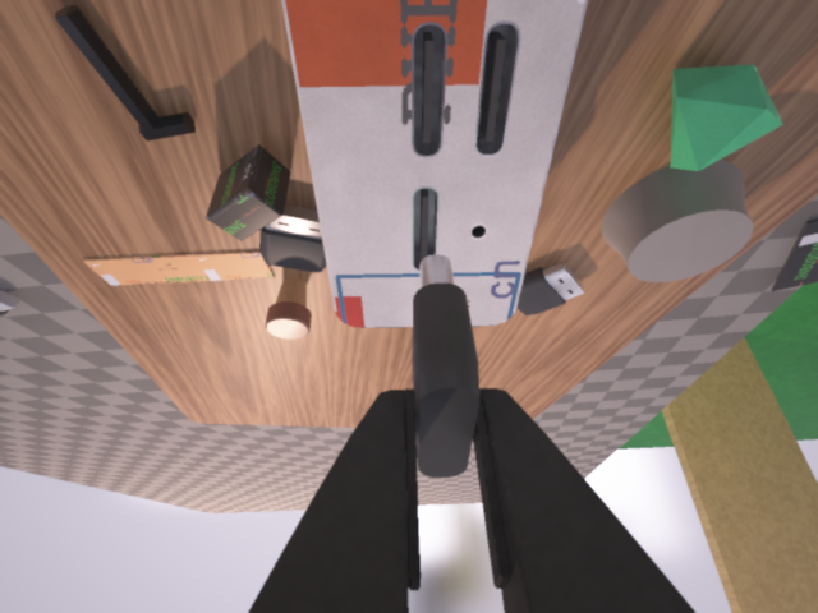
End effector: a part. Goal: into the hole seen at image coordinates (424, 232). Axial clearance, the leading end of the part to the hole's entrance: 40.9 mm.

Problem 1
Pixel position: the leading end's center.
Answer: (433, 306)
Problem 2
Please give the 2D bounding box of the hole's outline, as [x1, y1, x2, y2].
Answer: [413, 188, 437, 270]
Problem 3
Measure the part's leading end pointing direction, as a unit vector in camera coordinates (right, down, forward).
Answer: [-0.01, -0.69, 0.73]
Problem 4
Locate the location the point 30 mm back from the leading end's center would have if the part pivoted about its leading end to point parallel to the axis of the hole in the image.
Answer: (444, 418)
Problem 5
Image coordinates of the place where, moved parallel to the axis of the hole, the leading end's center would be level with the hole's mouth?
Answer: (425, 215)
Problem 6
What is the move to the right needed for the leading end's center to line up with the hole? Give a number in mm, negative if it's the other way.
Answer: -0.6
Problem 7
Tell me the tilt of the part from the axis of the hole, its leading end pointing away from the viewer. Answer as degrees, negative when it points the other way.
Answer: 0
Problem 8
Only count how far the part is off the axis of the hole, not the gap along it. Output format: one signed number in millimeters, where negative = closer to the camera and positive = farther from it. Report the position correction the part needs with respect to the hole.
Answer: 6.0
